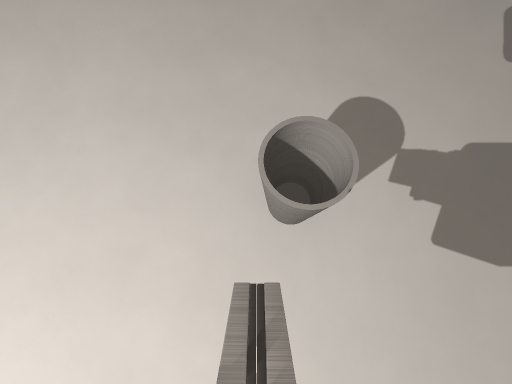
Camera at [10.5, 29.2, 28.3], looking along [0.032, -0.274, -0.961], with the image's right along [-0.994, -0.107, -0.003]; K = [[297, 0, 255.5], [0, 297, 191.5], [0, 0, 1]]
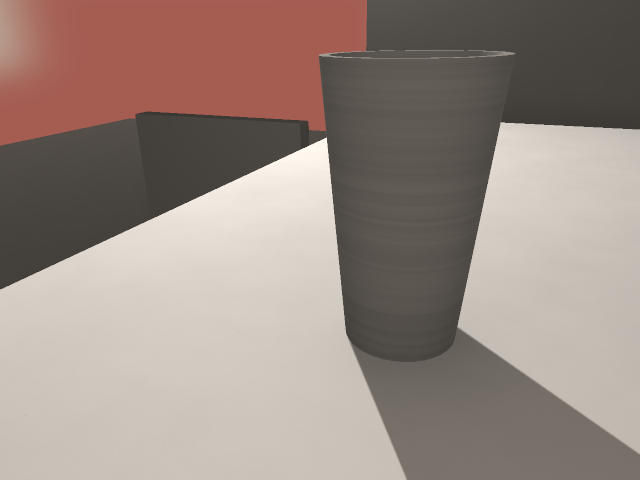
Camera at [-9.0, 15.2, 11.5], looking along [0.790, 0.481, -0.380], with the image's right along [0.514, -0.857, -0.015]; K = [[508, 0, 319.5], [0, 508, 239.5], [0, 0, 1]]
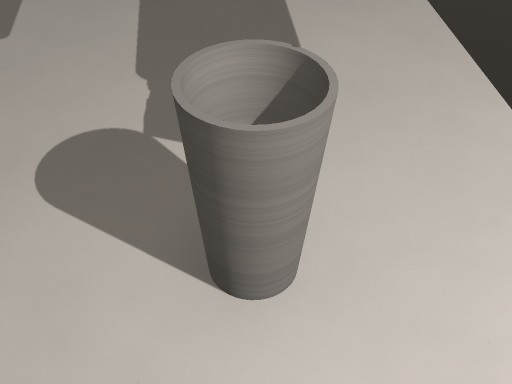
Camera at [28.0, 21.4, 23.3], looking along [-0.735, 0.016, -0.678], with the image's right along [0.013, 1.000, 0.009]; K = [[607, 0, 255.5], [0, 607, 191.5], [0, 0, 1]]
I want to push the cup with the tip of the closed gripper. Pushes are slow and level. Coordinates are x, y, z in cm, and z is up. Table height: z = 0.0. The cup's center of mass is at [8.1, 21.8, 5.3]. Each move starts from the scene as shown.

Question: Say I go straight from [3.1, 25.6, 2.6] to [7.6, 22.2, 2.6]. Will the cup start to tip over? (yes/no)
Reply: no

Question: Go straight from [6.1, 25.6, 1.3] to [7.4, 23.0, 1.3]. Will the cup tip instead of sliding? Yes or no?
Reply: No

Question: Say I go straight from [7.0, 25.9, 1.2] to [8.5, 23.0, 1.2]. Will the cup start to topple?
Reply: No
